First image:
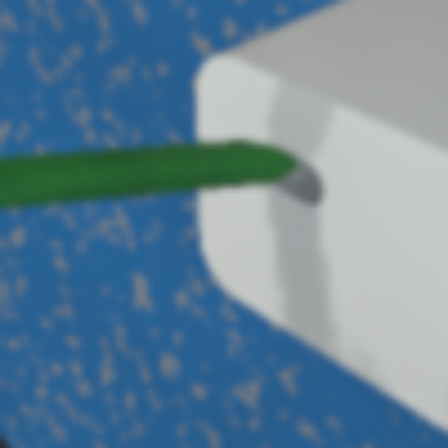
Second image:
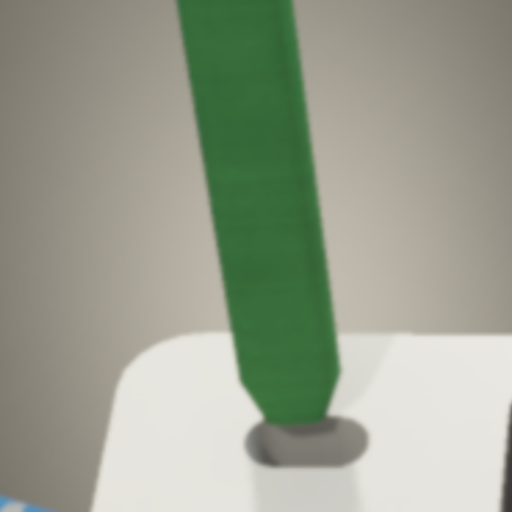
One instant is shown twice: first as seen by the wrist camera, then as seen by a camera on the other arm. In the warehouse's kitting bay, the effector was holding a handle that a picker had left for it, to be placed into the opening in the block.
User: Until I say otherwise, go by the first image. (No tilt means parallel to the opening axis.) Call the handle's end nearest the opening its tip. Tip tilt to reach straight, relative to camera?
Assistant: 9° toward the camera.

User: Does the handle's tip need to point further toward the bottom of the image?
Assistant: No

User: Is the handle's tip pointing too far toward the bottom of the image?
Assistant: Yes

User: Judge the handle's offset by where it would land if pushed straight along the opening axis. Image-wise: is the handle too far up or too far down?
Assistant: Too far up

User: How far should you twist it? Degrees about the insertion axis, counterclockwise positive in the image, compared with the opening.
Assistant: -4

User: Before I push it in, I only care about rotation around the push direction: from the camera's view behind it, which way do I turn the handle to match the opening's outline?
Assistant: Clockwise

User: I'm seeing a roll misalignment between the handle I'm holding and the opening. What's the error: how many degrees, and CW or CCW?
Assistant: 4° CCW
